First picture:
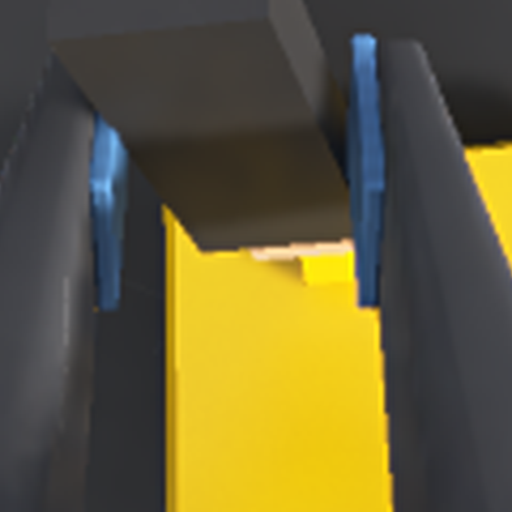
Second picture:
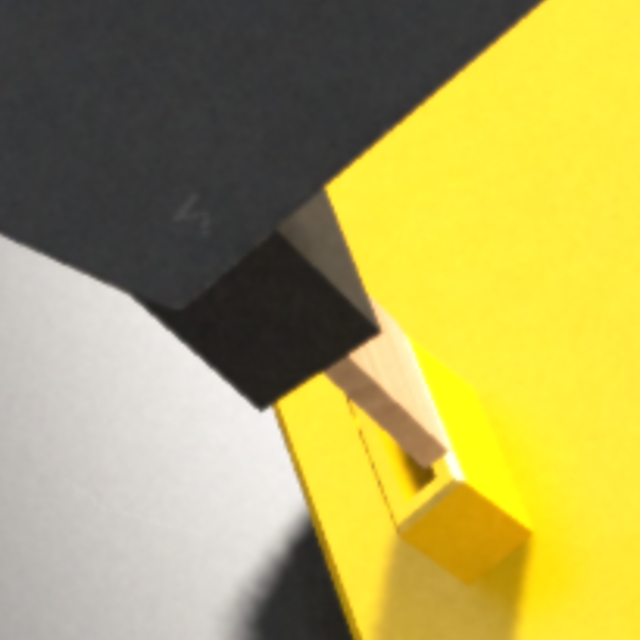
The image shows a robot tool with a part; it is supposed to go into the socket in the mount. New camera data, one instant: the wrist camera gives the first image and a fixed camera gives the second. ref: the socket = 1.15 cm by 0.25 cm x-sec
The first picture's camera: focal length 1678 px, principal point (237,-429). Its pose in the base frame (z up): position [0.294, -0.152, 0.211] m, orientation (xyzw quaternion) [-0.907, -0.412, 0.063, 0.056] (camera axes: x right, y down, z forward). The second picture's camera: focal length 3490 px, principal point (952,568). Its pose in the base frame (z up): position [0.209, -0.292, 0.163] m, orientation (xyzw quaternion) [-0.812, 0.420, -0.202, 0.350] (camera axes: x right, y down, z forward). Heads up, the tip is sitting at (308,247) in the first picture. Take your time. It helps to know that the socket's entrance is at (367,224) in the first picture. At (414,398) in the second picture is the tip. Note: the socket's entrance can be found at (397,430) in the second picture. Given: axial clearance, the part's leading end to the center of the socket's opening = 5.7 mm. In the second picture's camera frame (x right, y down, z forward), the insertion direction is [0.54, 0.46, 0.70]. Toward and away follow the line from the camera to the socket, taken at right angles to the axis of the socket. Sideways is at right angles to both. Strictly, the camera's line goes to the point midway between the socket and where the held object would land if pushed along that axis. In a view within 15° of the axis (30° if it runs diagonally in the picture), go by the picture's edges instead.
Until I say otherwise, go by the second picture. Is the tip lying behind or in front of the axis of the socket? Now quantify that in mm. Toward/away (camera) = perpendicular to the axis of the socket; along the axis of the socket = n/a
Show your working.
The second picture: tip at (414,398), socket at (397,430)
The first picture: tip at (308,247), socket at (367,224)
Let g be the gap along the axis, d the offset away from the second picture's camera, and s the offset downward in the second picture
s ≈ -2.1 mm
In the second picture it looks 0.3 mm out along the axis: 0.81 g + 0.59 d = 0.3
In the first picture it looks -6.2 mm across the axis (right is positive): 0.95 d - 0.3 s = -6.2
Solving: g = 5.6 mm, d = -7.2 mm
So: 7.2 mm in front

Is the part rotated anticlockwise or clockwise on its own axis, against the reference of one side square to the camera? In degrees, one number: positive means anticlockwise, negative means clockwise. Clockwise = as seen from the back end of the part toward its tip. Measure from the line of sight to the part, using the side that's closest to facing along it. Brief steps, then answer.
Across its tip, its midline runs from (402,406) to (426,390)
Square to the camera, that would run from (404,408) to (424,388)
So it's rolled about 18° clockwise
So: -18

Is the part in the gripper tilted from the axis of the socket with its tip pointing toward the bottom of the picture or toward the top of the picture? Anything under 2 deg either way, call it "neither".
Down

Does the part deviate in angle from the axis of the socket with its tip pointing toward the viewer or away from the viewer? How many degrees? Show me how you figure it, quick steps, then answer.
Tip at (414,398)
10 mm back along its center line: (319,306)
If it were straight, that would be at (297,309)
The difference has a component of 13.7 px toward the viewer
At about 10.29 px/mm, that's 13.7 / 10.29 = 1.3 mm
Its back end leans asin(1.3 / 10) = 7° that way, so its tip points away from the viewer
So: 7 deg away
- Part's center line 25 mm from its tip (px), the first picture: (260,160)
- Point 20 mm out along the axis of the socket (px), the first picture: (354,130)
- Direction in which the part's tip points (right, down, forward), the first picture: [0.20, 0.61, 0.76]
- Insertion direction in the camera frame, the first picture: [0.11, 0.72, 0.69]
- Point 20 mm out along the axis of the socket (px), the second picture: (164,257)
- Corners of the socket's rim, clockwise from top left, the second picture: (360,385), (389,360), (436,477), (405,503)
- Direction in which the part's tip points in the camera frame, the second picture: [0.41, 0.47, 0.78]
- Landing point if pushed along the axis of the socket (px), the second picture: (477,446)
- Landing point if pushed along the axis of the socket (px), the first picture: (313,271)
